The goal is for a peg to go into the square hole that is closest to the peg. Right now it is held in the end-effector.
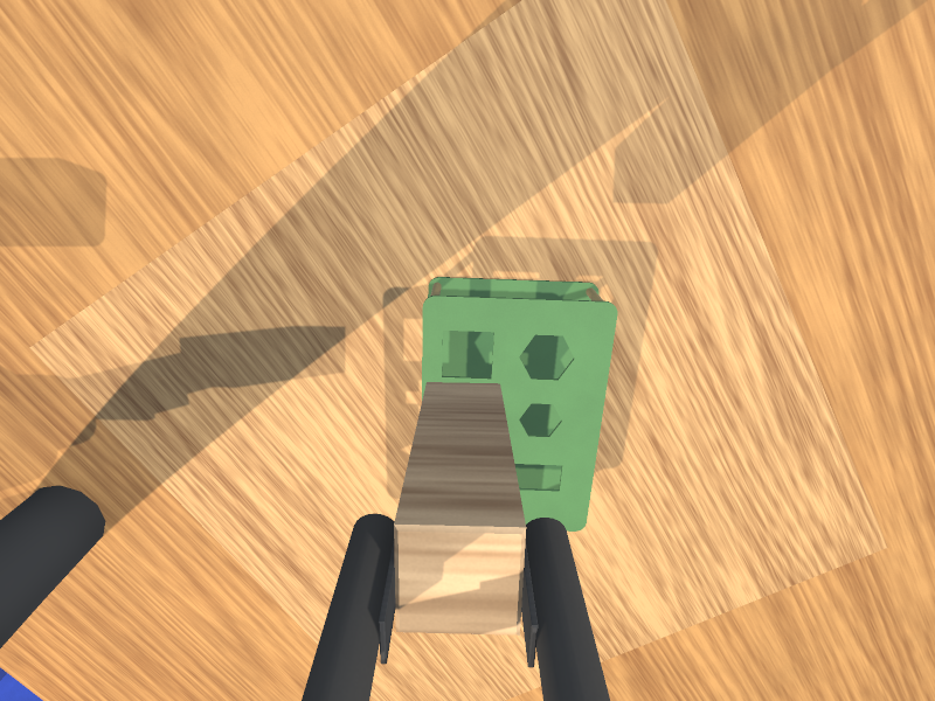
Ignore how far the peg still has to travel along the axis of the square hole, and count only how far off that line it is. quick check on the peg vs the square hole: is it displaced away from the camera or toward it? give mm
toward the camera, 11 mm
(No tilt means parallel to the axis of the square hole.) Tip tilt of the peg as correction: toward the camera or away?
As correction, the tip should be tilted 6° toward the camera.
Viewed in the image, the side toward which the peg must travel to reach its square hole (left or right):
Right
